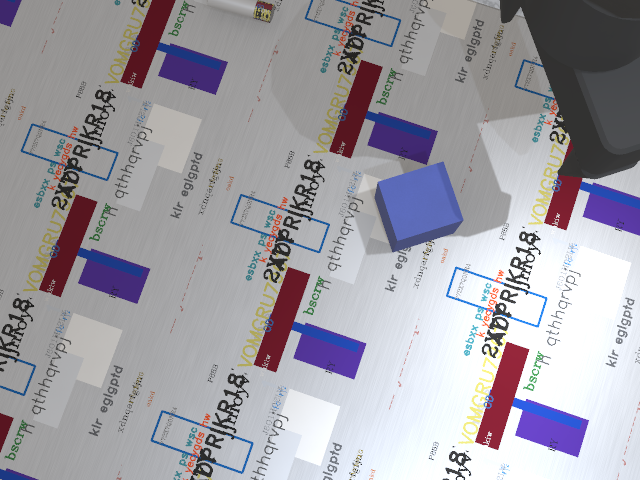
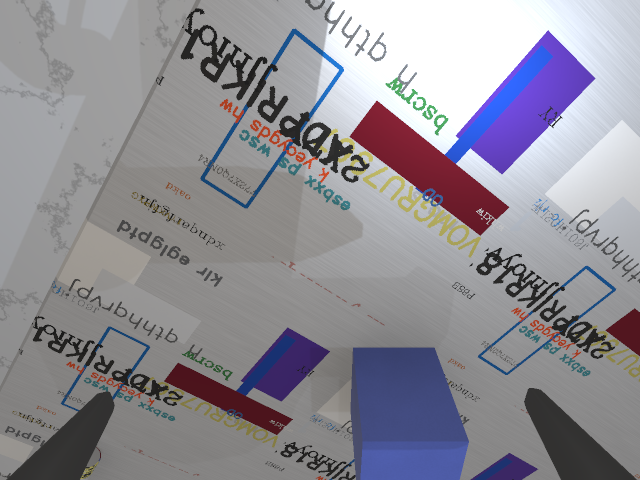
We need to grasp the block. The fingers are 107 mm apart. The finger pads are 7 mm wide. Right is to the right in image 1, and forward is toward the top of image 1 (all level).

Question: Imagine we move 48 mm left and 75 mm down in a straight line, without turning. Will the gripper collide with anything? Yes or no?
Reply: No
